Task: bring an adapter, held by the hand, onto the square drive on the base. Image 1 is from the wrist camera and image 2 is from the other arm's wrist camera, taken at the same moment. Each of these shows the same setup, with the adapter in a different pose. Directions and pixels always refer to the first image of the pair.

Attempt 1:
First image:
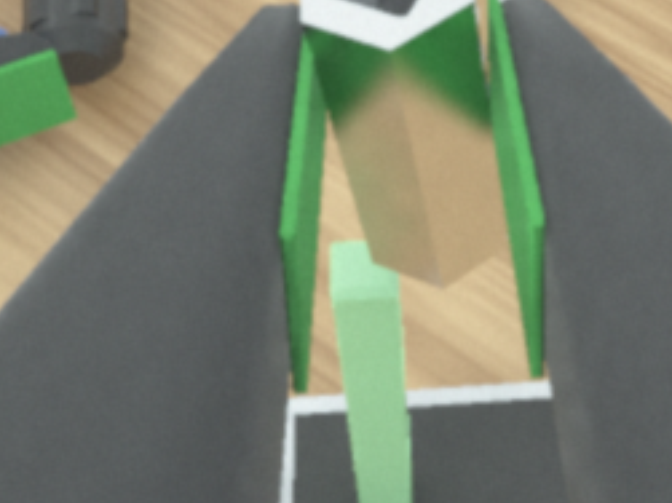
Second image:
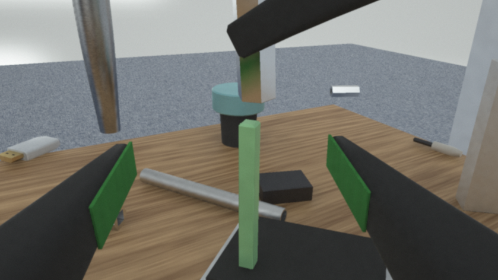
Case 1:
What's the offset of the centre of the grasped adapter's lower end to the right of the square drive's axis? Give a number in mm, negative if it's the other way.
+7

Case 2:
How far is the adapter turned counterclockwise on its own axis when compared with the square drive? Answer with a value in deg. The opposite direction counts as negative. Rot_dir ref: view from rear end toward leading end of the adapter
-28.6

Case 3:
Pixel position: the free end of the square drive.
[364, 264]

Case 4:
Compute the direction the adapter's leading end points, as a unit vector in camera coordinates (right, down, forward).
[0.04, 0.61, 0.79]

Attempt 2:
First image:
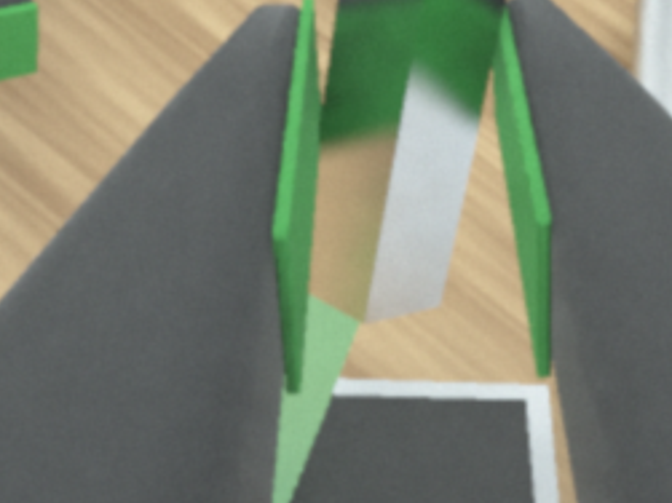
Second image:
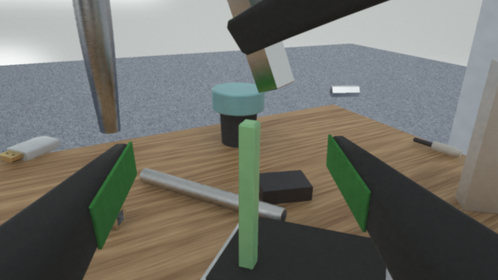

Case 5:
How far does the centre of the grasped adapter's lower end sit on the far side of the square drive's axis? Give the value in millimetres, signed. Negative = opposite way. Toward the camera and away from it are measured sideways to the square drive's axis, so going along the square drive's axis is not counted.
-9

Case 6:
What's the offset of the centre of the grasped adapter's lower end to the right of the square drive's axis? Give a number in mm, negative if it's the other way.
+3

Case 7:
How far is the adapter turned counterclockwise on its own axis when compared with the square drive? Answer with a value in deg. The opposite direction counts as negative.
+20.6

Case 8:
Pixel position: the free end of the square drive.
[343, 254]

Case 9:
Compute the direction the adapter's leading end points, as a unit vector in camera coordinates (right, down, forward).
[-0.21, 0.83, 0.52]

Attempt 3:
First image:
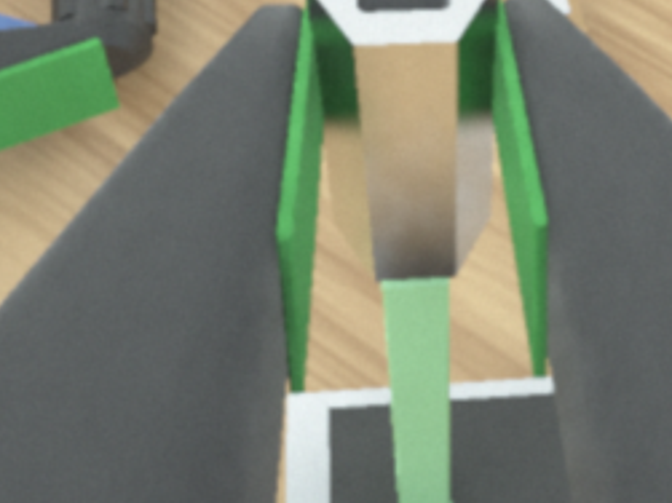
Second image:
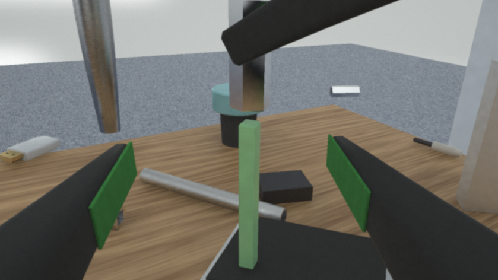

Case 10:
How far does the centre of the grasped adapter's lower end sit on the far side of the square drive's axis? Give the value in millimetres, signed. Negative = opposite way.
0

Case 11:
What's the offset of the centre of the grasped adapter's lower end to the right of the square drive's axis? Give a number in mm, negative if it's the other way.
0

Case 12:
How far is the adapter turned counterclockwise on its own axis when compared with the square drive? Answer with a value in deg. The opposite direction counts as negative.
0.0

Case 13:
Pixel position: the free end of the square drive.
[414, 252]

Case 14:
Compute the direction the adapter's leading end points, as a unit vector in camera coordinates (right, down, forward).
[-0.06, 0.60, 0.80]

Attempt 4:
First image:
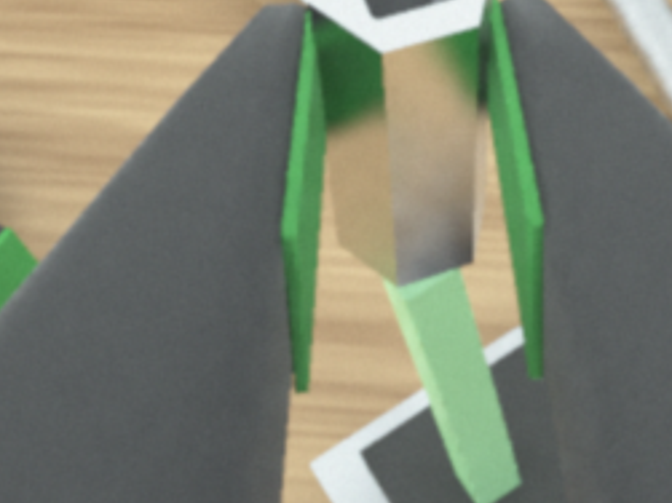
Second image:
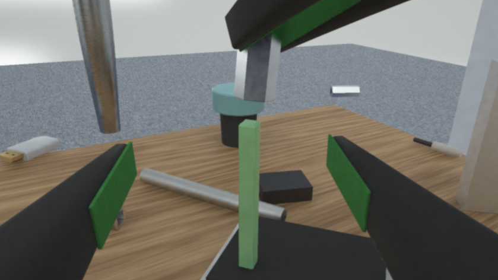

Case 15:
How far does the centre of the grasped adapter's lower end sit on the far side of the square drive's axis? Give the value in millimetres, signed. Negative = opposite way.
-1

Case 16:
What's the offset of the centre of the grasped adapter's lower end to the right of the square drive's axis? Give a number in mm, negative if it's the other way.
+1

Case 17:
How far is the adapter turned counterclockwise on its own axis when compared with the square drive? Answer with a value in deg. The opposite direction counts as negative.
-11.8

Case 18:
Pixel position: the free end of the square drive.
[415, 256]

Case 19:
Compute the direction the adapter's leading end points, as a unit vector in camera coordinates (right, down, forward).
[-0.06, 0.60, 0.80]

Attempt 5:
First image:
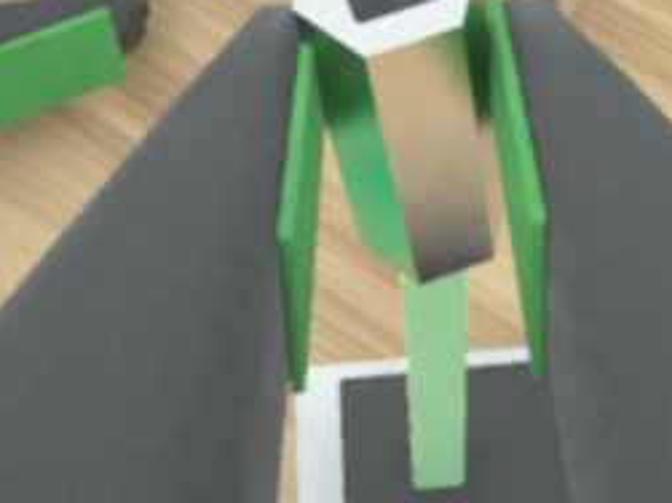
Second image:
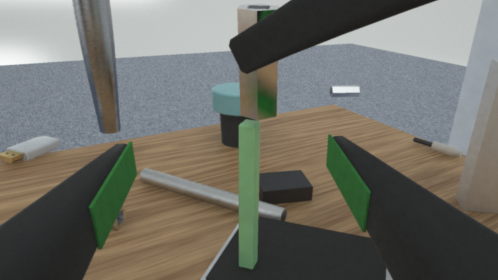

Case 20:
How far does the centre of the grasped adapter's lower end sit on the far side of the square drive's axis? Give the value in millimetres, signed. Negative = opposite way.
-4

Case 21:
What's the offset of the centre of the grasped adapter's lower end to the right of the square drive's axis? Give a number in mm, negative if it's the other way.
0

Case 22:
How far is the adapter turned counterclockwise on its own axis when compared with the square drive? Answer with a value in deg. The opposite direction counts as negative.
+14.1

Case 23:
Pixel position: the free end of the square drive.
[432, 208]

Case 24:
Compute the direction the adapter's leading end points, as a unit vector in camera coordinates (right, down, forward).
[0.03, 0.59, 0.81]

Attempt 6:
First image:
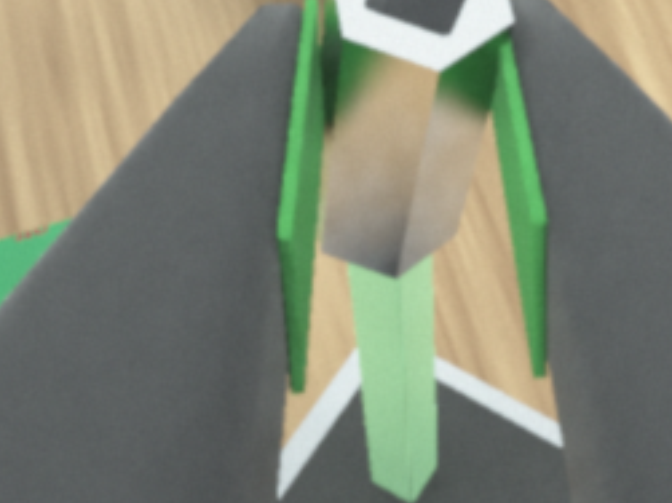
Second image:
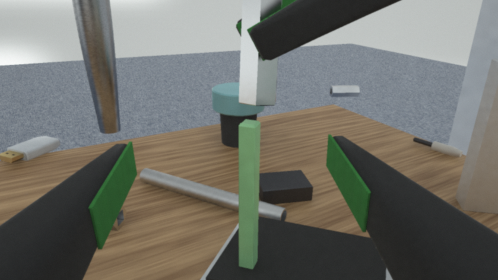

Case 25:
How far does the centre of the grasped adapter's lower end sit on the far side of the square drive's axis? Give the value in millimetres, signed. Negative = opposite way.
-3

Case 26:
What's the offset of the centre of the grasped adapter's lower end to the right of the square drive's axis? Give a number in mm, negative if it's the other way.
0

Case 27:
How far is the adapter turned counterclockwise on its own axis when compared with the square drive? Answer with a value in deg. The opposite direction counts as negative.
+12.9

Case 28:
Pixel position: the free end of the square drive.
[387, 223]

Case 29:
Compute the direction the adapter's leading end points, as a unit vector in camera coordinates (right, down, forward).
[-0.18, 0.54, 0.82]
